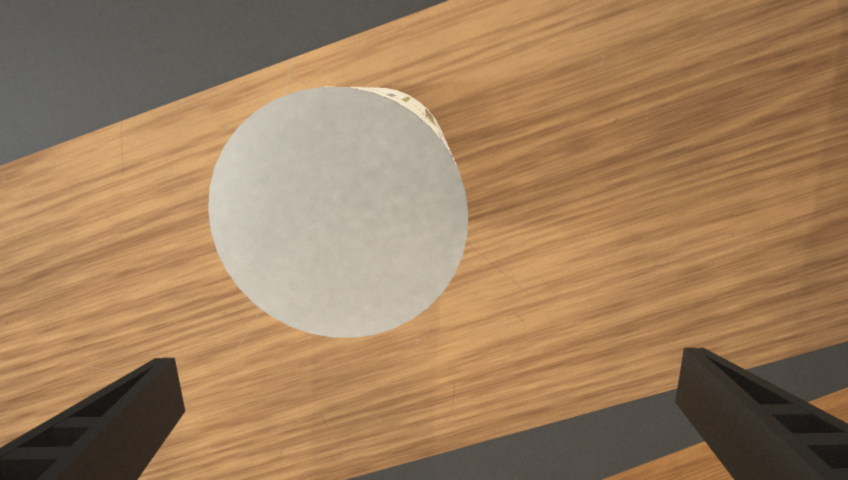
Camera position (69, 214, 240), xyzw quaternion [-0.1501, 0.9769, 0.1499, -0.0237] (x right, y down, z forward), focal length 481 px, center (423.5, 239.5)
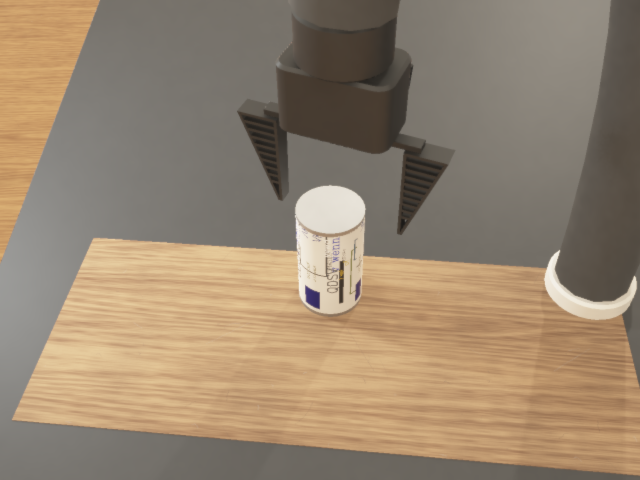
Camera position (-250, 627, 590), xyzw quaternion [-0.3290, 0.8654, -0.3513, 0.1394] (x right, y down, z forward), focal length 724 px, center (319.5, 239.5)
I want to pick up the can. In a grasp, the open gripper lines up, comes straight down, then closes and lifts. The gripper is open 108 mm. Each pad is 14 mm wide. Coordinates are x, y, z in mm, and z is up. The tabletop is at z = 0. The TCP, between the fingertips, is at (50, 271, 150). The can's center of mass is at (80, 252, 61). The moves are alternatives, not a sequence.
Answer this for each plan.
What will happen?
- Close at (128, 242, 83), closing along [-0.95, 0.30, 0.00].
A finger hits the can on the way in.
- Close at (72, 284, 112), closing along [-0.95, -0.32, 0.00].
It slips out as the fingers close.
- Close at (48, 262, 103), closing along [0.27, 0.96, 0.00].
It slips out as the fingers close.
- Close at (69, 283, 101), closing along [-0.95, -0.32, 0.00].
It slips out as the fingers close.
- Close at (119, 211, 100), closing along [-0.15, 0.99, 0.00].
A finger hits the can on the way in.
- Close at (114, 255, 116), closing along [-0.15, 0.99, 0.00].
It slips out as the fingers close.
